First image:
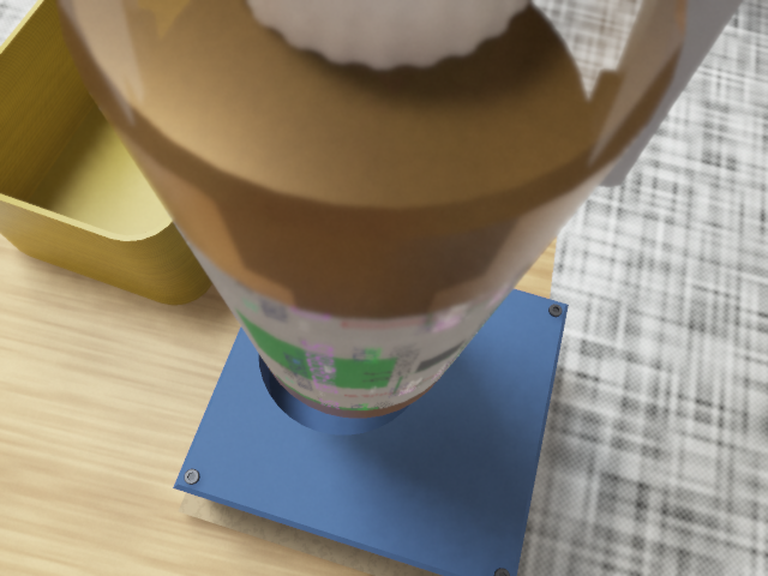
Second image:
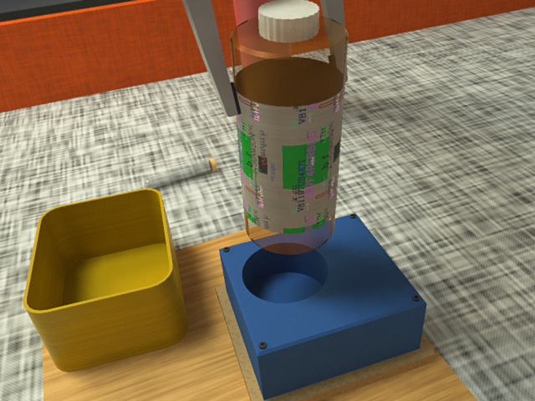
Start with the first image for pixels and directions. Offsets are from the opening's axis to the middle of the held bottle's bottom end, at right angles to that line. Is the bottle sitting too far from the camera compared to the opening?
No

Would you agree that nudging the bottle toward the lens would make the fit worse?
Yes

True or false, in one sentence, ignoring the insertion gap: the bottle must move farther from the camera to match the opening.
True, it must move farther from the camera.

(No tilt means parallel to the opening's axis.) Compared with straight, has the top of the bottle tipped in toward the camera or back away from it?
It has tipped 4.4 degrees in toward the camera.

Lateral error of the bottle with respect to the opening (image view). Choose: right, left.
Right
